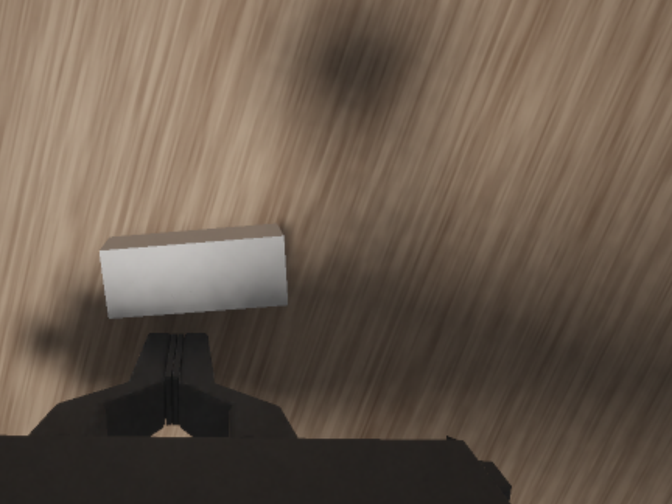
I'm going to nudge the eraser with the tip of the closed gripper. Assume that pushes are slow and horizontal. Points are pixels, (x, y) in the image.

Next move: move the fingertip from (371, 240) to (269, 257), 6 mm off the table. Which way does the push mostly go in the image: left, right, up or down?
left

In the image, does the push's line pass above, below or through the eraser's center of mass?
Through it

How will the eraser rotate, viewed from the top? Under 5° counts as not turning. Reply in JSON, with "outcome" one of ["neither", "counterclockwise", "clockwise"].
{"outcome": "neither"}
